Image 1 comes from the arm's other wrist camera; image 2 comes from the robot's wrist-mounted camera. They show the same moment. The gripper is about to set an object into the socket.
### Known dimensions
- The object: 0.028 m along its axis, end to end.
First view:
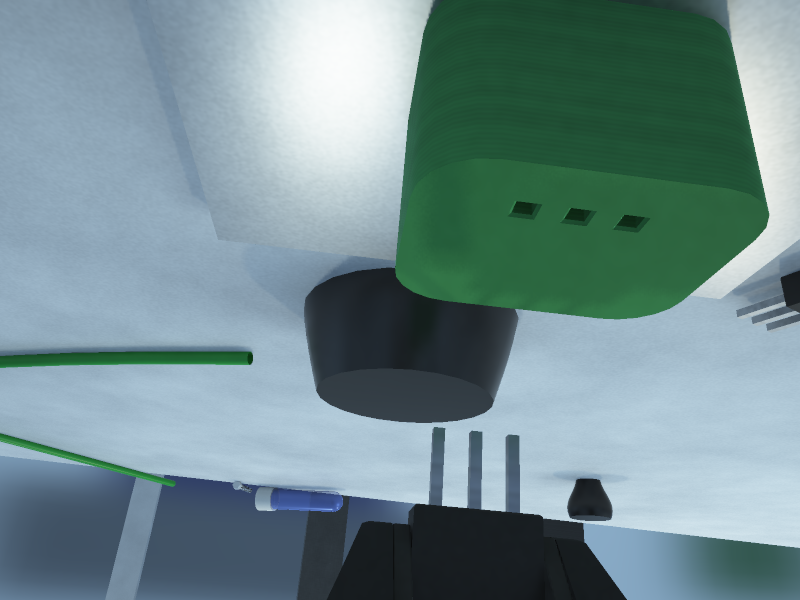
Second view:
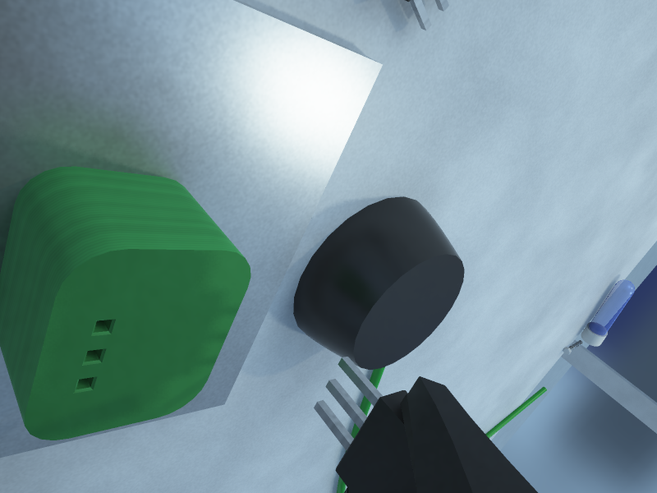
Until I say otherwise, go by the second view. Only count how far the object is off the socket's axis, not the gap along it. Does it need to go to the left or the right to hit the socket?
left
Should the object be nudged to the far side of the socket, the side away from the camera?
No
